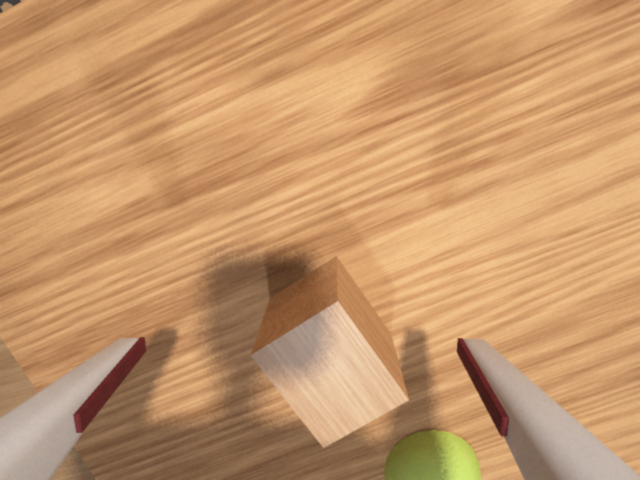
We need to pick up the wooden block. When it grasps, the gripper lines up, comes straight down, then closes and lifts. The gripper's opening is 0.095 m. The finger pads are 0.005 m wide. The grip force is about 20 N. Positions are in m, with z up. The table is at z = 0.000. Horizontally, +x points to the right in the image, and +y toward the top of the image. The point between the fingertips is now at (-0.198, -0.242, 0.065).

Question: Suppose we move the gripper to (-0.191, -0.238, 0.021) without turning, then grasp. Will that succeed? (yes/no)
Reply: no

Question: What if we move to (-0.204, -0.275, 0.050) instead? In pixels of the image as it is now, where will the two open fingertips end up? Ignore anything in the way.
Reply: (152, 406) and (418, 408)

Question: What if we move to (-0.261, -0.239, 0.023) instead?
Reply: (28, 285) and (266, 284)
